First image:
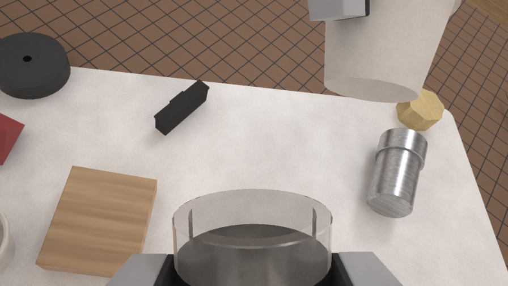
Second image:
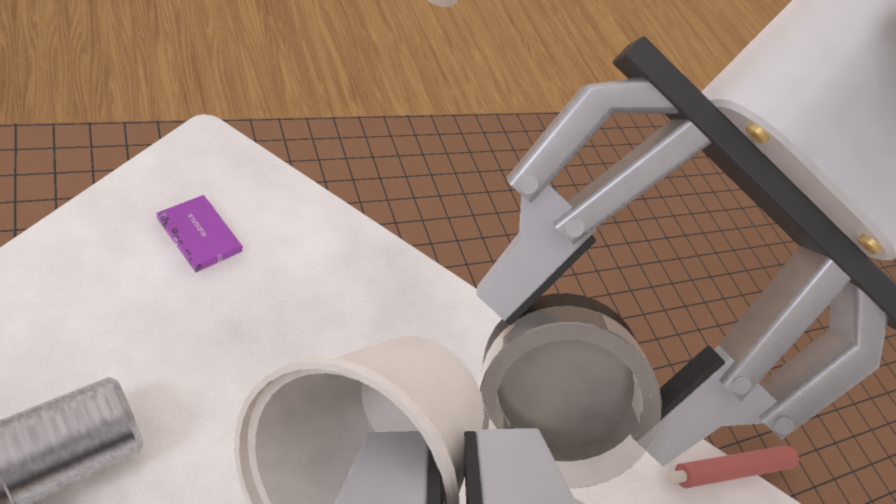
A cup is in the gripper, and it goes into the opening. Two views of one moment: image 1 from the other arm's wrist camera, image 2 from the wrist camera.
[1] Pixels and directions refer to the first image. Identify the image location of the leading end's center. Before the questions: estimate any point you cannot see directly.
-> (369, 91)
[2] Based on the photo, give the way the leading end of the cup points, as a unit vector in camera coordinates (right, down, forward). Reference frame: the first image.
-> [-0.20, 0.98, -0.04]
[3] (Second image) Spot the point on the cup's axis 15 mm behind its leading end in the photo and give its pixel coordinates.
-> (380, 439)
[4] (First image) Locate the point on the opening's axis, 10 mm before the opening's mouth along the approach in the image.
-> (252, 175)
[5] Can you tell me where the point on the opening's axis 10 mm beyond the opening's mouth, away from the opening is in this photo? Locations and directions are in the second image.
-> (572, 429)
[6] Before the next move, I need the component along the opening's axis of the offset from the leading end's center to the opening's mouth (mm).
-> 32.1
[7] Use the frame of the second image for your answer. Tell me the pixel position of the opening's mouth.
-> (568, 408)
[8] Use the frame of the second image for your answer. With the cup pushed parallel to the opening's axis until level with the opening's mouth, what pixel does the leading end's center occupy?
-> (438, 340)
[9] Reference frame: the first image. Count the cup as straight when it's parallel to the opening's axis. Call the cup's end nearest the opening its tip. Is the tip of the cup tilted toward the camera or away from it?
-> toward
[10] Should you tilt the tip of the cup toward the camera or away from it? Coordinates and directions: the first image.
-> away
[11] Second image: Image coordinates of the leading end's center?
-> (419, 401)
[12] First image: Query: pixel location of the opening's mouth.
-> (252, 211)
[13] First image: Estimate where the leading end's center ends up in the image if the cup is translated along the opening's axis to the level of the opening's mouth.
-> (364, 199)
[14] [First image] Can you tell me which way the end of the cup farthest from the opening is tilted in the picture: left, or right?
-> Right
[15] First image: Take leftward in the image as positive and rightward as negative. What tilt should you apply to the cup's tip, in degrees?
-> -10°
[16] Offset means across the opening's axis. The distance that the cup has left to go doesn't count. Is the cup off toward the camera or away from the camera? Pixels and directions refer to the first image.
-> away from the camera
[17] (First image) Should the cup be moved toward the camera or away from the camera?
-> toward the camera
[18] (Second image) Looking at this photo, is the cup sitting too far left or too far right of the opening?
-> It's sitting too far left.
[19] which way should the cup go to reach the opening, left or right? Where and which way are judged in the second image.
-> right
